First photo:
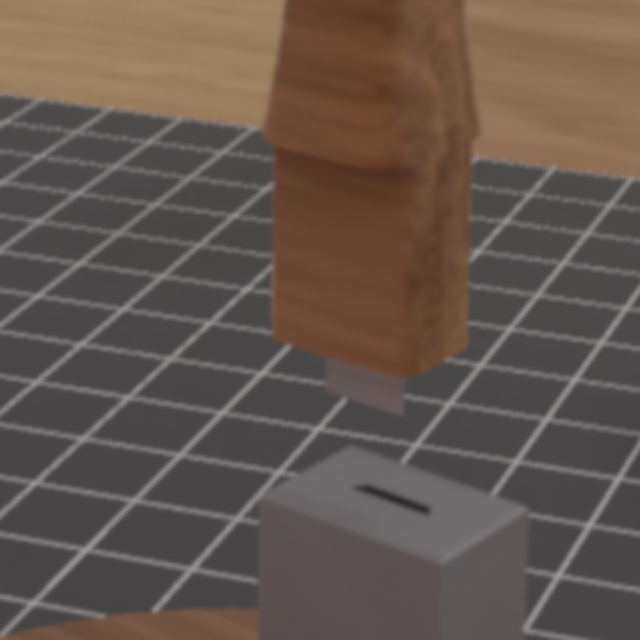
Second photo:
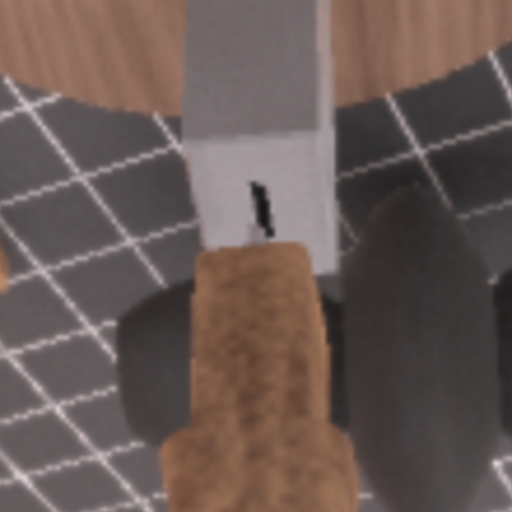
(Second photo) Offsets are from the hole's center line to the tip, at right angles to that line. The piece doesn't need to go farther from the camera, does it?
Yes, it does.
